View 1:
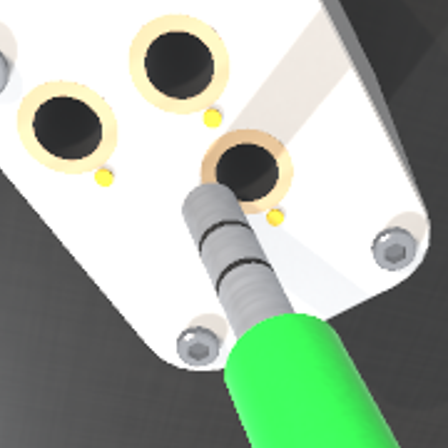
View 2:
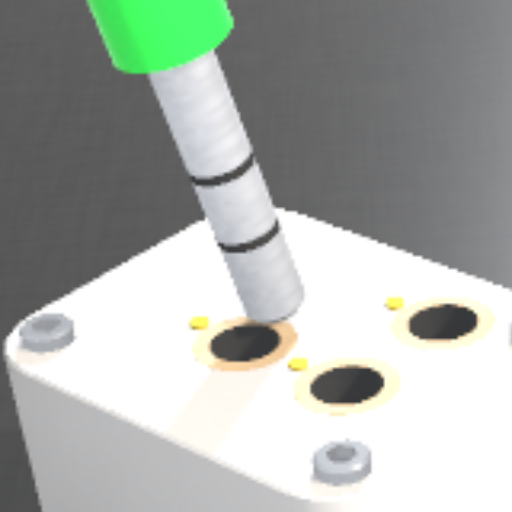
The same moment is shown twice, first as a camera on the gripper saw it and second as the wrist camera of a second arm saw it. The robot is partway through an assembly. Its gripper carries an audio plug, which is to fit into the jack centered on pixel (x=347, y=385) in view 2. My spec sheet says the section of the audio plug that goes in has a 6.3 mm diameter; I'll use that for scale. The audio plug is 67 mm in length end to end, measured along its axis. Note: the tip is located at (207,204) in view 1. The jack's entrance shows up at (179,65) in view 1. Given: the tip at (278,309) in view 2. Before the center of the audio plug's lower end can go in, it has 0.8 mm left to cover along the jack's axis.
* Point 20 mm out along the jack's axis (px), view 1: (184,157)
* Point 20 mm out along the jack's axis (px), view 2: (321,193)
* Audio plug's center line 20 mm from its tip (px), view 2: (210,135)
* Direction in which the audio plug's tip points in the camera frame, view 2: [0.24, 0.73, 0.64]
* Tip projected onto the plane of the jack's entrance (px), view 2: (279,316)
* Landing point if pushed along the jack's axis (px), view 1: (207,201)
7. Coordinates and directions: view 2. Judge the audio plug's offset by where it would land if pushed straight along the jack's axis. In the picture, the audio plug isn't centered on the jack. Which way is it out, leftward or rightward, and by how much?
Leftward, 5 mm
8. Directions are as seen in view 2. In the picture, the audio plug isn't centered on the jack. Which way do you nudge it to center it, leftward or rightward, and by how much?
Rightward, 5 mm
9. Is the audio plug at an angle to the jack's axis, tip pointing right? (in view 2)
Yes
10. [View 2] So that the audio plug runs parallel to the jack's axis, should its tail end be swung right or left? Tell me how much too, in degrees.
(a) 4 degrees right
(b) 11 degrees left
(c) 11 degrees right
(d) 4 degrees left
c
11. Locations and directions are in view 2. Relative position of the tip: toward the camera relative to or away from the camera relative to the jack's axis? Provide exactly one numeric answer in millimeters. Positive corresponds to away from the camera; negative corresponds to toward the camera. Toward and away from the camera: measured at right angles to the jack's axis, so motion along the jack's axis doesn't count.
15
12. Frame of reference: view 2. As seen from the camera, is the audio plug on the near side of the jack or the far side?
far
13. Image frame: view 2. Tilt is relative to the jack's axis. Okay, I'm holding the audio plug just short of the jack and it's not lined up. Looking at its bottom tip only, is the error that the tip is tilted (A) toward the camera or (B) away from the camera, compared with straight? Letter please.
B
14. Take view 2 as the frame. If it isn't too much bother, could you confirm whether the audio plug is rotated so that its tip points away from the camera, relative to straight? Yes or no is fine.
Yes
